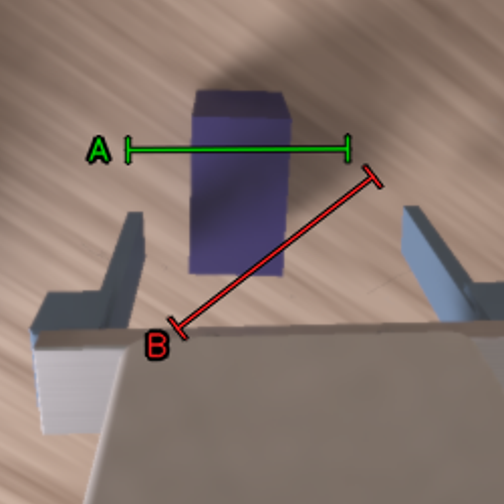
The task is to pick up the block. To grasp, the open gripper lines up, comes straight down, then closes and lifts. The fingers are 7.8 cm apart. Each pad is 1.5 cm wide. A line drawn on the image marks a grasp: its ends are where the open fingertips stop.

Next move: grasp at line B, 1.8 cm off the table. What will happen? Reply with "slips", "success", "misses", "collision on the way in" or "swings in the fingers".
slips
